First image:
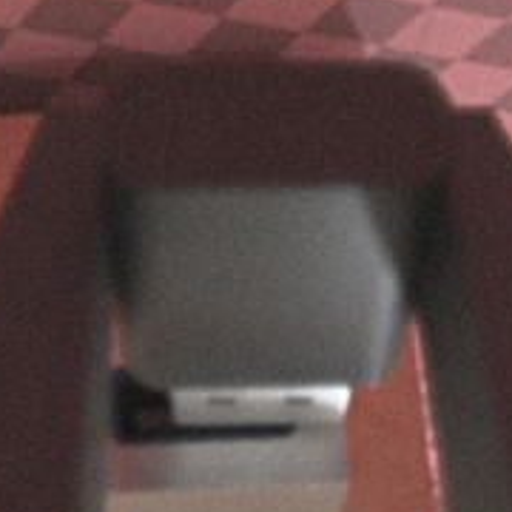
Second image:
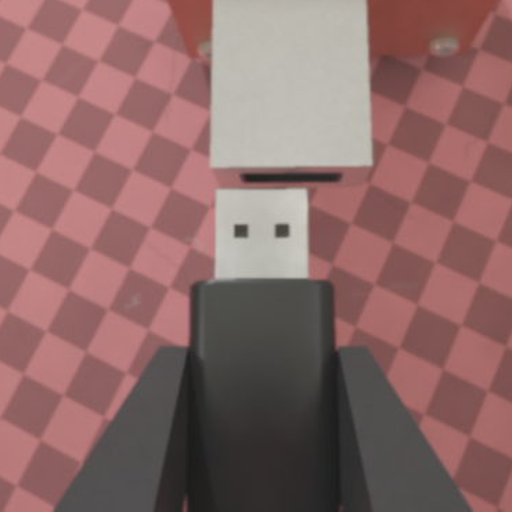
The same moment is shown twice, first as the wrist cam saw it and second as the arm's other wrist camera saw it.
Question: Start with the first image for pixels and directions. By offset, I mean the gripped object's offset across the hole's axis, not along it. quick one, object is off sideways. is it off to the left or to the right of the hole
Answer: to the right
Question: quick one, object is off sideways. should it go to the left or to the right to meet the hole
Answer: to the left
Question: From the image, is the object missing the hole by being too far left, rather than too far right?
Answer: No
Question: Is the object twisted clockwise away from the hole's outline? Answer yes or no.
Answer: Yes
